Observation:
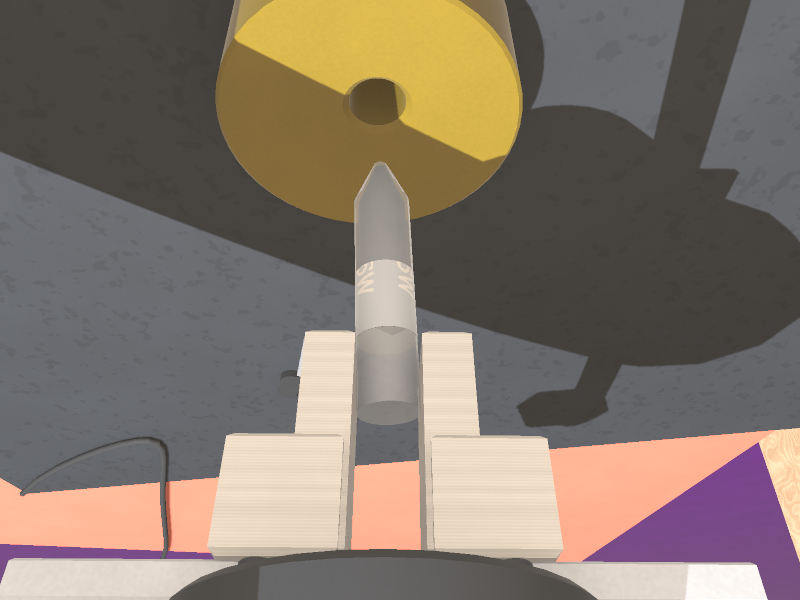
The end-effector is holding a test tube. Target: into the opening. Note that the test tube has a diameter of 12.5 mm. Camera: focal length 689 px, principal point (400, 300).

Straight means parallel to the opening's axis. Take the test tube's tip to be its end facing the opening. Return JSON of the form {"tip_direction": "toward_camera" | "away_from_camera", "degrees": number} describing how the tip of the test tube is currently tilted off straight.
{"tip_direction": "toward_camera", "degrees": 5.0}

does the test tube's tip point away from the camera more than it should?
no

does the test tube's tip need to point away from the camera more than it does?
yes

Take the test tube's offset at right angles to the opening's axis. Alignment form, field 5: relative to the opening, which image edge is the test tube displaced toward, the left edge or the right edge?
Right edge

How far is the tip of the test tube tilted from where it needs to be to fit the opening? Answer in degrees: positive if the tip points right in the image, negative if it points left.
-1.7°

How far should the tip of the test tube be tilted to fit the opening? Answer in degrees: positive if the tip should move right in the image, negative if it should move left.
+1.7°

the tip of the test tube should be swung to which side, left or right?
right

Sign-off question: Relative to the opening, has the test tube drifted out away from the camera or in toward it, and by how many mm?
Out away from the camera, 9.3 mm

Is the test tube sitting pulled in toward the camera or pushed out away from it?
Pushed out away from the camera, 9.3 mm.
